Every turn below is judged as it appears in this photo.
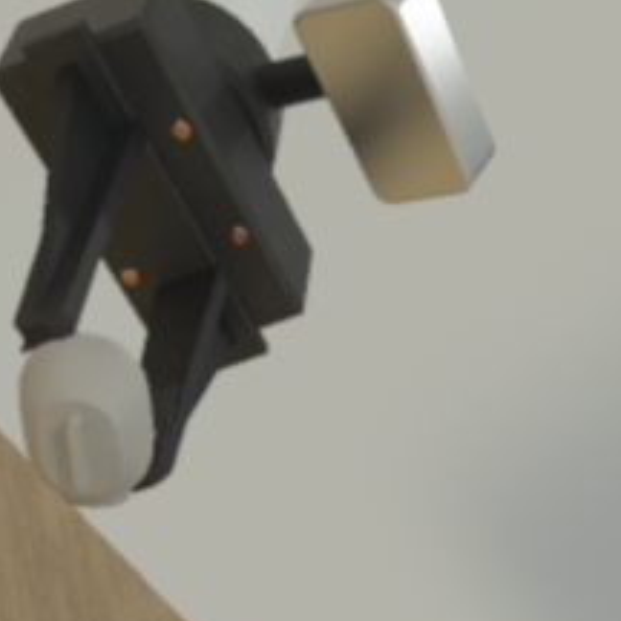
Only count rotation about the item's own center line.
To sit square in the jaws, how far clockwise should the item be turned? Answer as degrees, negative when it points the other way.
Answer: -26
